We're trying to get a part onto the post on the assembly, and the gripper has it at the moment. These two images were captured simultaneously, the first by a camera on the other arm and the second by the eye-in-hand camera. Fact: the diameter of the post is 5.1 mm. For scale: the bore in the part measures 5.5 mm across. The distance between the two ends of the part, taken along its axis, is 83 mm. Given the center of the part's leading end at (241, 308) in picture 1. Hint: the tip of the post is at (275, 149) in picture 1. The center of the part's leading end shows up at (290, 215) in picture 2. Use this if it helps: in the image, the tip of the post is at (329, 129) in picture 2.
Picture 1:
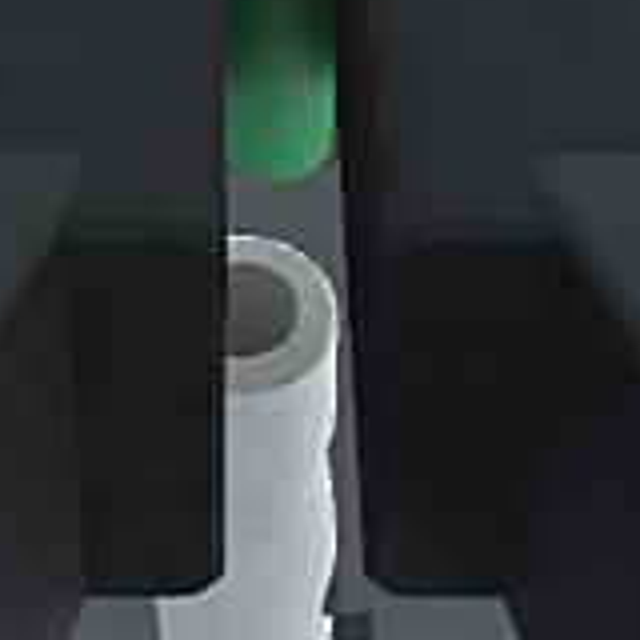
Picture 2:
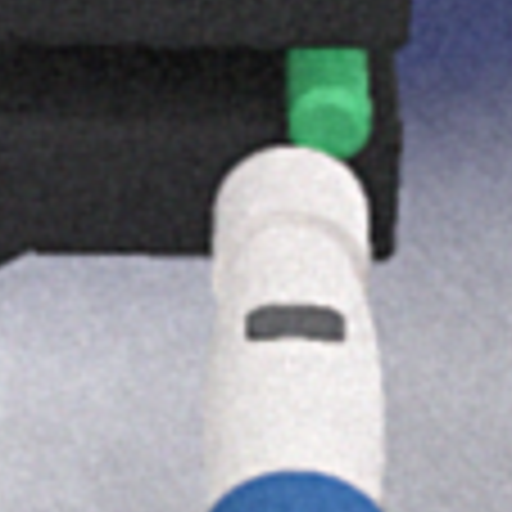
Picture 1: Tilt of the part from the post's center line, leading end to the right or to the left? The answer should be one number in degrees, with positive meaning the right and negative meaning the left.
-1
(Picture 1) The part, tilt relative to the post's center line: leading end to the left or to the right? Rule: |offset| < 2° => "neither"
neither
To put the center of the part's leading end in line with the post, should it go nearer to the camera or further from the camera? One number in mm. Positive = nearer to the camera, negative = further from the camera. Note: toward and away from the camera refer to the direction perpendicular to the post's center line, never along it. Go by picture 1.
-3
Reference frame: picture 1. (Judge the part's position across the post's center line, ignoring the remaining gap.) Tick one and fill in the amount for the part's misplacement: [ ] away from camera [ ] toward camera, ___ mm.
Toward camera, 3 mm
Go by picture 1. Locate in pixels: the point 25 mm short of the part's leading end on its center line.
(245, 601)
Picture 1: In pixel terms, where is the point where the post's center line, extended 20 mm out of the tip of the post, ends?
(268, 411)
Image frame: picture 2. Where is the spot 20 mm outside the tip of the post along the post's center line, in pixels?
(337, 291)
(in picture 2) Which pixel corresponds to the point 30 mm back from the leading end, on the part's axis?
(294, 488)
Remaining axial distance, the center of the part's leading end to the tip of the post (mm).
8 mm
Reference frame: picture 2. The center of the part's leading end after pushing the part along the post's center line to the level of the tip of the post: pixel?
(289, 151)
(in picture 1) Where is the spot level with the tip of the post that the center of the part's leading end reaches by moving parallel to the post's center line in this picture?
(243, 191)
